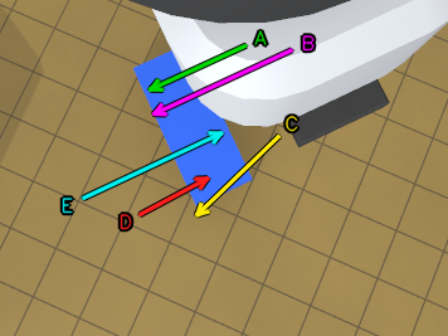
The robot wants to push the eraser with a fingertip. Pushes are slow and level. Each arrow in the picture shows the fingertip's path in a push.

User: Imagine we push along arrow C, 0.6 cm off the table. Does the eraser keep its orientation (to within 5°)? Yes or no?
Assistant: No
